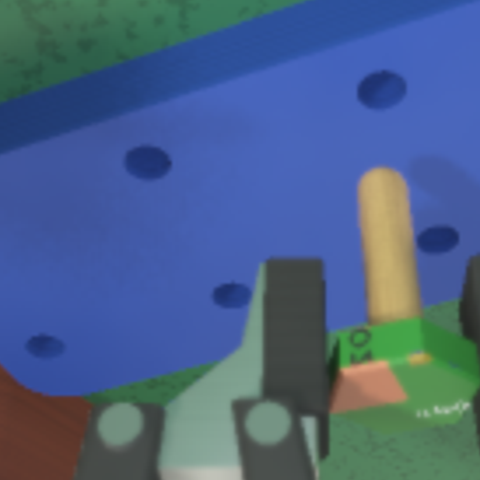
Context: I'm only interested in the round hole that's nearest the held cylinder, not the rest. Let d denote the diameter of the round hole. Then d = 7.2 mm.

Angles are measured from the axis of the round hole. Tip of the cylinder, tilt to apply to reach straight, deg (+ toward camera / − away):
-4°

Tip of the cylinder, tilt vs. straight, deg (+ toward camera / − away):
4°

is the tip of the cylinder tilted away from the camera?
no

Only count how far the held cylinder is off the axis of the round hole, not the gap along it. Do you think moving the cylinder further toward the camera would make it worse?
No

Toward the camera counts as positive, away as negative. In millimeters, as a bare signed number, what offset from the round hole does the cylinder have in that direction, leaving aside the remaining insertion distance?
-7.5

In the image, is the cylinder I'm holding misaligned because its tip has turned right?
Yes

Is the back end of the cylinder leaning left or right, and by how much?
Left, 4°

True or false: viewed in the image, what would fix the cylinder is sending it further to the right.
True
